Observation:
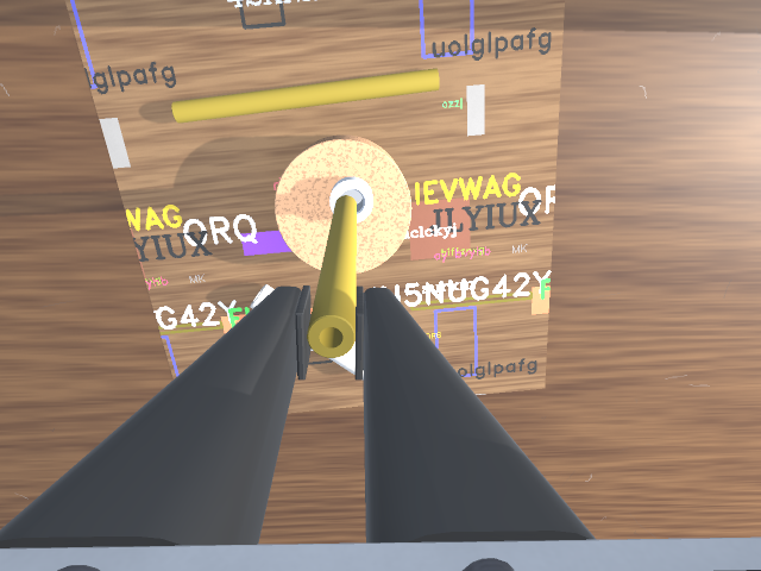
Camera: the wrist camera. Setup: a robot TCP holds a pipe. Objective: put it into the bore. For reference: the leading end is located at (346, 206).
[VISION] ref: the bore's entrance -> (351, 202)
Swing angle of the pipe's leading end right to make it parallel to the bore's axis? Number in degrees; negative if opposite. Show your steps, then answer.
Leading end at (346, 206)
50 mm back along its center line: (343, 232)
If it were straight, that would be at (343, 232)
The difference has a component of 0.0 px left
At about 2.51 px/mm, that's 0.0 / 2.51 = 0.0 mm
Its back end leans asin(0.0 / 50) = 0° that way
Answer: 0

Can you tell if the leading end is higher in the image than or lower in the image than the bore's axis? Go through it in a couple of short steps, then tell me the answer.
Leading end at (346, 206), bore at (351, 202)
Gap along the axis ≈ 0.1 mm
Pushed straight in, it lands at (346, 206)
Its miss has a component of 3.9 px toward the bottom of the picture
Scale that way ≈ 2.0 px/mm
Offset = 3.9 / 2.0 = 2.0 mm
Answer: lower

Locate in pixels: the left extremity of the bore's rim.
(339, 202)

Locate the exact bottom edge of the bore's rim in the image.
(351, 213)

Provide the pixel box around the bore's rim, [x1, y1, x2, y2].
[339, 190, 363, 213]

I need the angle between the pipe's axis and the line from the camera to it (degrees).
12

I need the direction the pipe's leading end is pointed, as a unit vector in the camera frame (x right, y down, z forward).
[-0.04, -0.37, 0.93]

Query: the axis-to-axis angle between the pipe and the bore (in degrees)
0
